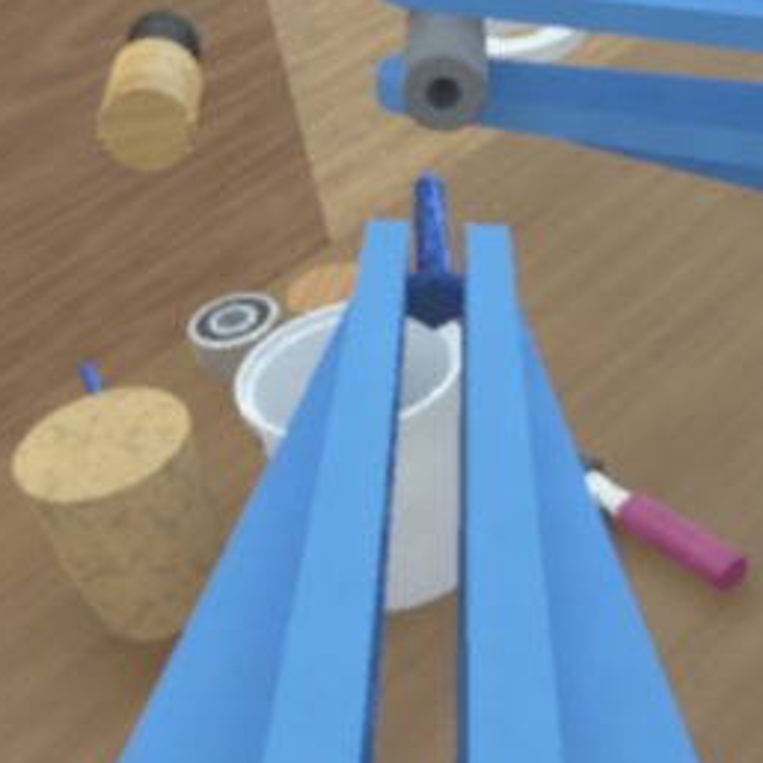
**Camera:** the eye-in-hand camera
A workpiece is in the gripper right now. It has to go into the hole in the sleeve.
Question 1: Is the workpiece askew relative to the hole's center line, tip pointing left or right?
Left

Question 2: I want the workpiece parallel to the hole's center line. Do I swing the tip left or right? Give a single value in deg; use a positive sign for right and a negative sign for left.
2.8

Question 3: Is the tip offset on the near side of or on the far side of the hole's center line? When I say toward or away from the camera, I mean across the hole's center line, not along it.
Far side

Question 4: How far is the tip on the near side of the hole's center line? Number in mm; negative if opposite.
-5

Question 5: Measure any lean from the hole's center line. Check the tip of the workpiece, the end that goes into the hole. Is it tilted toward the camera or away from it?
Away from it
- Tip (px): (428, 187)
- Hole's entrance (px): (443, 93)
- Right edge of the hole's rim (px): (461, 94)
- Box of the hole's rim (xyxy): [425, 76, 461, 109]
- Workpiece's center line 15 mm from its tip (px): (432, 258)
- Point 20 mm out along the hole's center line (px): (439, 181)
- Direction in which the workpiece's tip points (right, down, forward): [-0.04, -0.53, 0.85]
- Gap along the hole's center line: 11 mm
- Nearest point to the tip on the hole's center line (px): (441, 138)
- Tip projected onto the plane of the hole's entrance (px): (431, 140)
